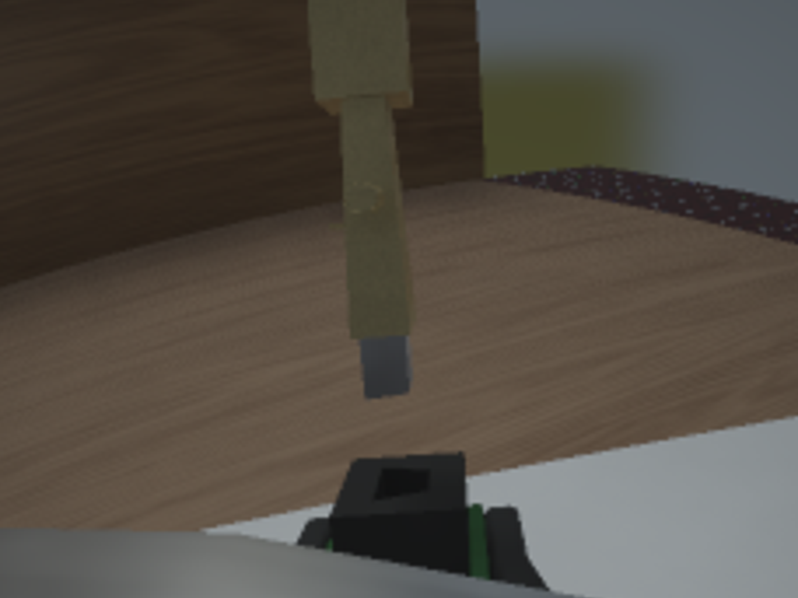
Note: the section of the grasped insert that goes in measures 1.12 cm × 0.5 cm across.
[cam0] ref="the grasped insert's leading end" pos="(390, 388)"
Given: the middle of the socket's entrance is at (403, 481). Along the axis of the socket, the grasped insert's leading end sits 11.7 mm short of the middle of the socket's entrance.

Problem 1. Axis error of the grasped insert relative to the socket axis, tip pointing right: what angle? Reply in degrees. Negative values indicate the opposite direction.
0

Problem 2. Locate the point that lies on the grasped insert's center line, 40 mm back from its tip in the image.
(363, 57)

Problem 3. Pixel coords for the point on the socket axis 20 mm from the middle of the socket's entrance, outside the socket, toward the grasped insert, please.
(388, 320)

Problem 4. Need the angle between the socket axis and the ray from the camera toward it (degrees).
72 degrees

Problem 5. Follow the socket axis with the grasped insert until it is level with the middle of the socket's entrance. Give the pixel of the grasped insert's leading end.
(399, 480)

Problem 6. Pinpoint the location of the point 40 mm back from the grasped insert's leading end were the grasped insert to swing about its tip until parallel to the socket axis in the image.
(362, 57)
